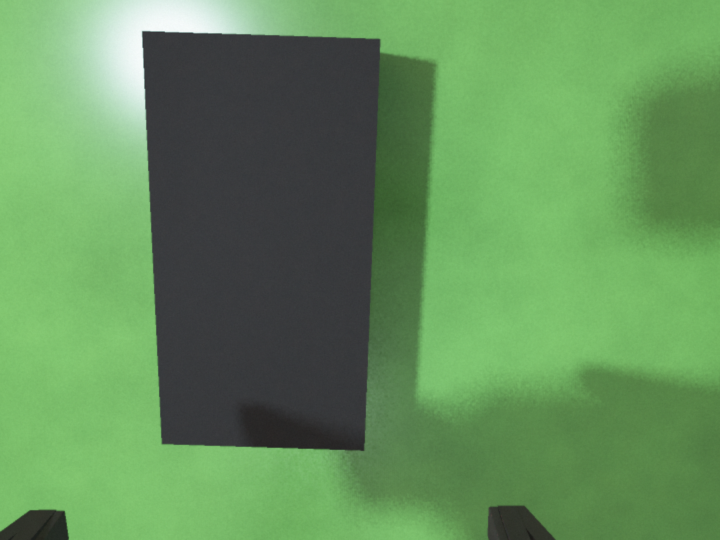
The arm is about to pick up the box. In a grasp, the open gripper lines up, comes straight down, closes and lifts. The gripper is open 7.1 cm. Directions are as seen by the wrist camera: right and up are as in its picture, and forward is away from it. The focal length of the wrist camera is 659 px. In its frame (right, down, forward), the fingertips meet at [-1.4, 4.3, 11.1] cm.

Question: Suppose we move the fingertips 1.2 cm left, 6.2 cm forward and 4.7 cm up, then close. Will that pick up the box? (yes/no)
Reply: yes

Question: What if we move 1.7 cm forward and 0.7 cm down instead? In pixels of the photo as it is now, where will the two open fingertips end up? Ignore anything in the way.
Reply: [106, 527] and [470, 524]

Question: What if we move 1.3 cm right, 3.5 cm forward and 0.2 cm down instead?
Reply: [196, 471] and [514, 468]

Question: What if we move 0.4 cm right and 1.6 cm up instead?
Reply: [88, 430] and [508, 426]

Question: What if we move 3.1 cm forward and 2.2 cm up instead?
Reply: [132, 367] and [459, 364]
